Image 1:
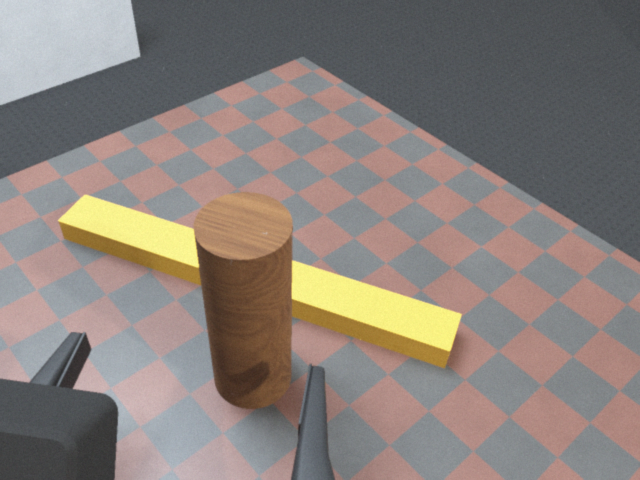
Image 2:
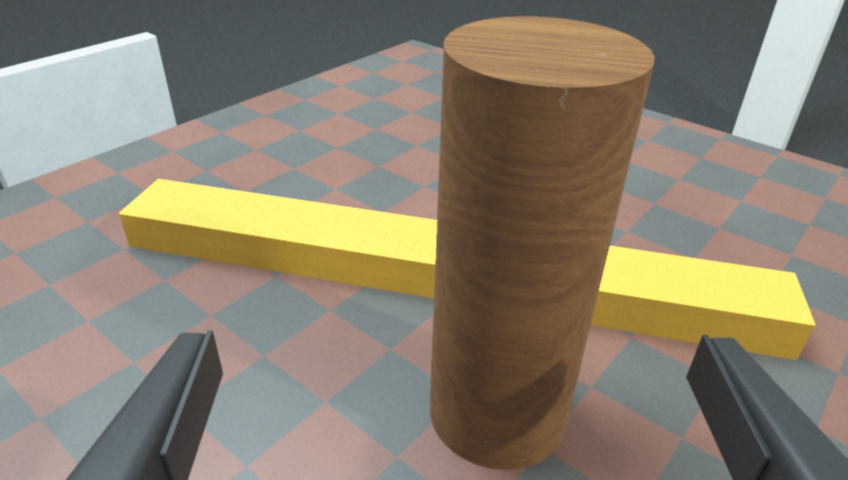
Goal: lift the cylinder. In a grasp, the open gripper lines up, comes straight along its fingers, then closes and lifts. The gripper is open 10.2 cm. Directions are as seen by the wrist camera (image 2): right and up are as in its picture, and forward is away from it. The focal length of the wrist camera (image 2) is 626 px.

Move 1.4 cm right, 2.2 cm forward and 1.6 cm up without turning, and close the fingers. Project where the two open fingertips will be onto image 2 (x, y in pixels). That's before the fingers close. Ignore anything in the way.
(304, 272) and (710, 276)

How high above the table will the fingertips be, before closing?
5.6 cm

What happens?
It's held firmly, and lifts cleanly.

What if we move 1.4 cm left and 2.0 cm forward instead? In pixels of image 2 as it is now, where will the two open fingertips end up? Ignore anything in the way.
(187, 337) and (601, 340)
